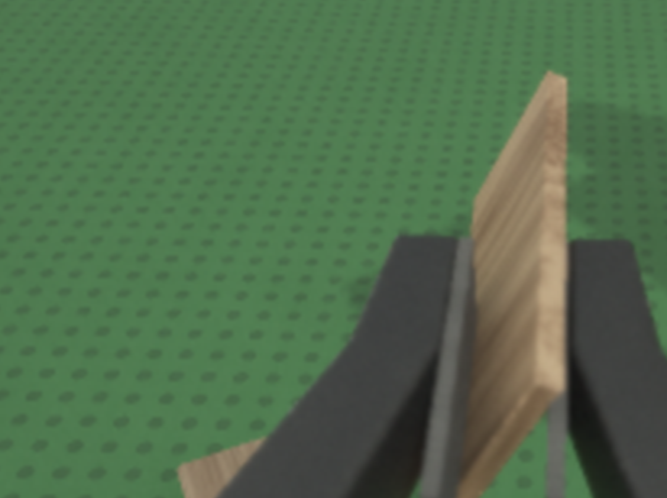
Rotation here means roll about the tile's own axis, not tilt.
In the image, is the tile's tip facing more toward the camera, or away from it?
away
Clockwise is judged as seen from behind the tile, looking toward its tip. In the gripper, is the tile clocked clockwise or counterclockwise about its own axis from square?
clockwise
